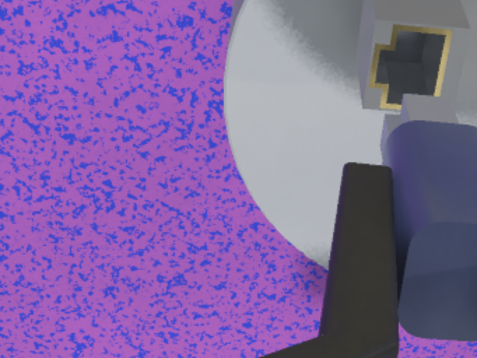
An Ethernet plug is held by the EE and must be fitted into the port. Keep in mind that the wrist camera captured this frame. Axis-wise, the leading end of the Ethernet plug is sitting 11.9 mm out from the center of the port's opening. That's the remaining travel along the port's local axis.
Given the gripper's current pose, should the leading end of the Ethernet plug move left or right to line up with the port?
Right
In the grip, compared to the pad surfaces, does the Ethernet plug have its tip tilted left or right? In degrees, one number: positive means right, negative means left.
-2
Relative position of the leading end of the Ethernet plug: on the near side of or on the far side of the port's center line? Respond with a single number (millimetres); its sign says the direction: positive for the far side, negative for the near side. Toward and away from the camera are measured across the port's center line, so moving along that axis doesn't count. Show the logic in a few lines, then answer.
Tip at (420,132), port at (415,69)
Gap along the axis ≈ 11.9 mm
Pushed straight in, it lands at (411,93)
Its miss has a component of 21.8 px to the far side
Scale that way ≈ 5.86 px/mm
Offset = 21.8 / 5.86 = 3.7 mm
Answer: 3.7
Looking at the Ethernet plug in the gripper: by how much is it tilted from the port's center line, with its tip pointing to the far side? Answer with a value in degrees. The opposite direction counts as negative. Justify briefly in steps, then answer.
If it were straight, the Ethernet plug would be seen about 31° from end-on
It's seen about 26° from end-on
Its back end leans 31 - 26 = 5° to the near side, so its tip points to the far side
Answer: 5
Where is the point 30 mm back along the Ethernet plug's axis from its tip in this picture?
(448,241)
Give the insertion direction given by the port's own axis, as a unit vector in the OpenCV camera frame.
[-0.06, -0.58, 0.81]
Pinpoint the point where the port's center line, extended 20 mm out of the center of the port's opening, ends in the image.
(431,137)
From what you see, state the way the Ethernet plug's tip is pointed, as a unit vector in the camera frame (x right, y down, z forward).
[-0.06, -0.51, 0.86]
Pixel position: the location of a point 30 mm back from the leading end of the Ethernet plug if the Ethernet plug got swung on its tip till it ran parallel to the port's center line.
(448,261)
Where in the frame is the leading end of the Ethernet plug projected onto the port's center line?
(424,108)
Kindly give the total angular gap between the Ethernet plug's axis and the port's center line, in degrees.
5°
